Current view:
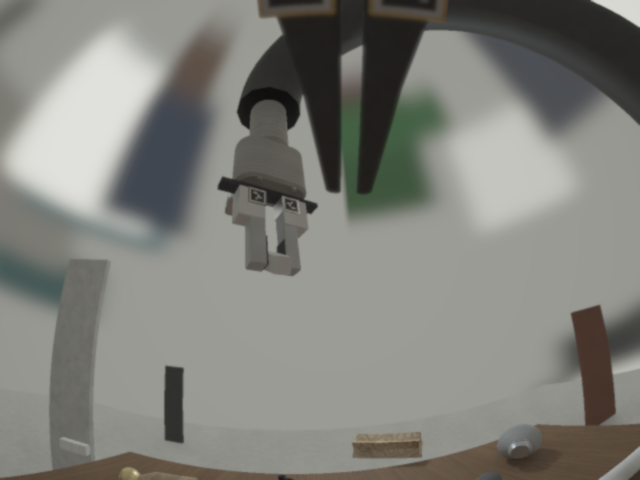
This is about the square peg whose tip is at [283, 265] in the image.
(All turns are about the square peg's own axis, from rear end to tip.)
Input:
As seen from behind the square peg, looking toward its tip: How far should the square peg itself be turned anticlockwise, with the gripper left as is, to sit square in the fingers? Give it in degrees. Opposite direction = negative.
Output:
5
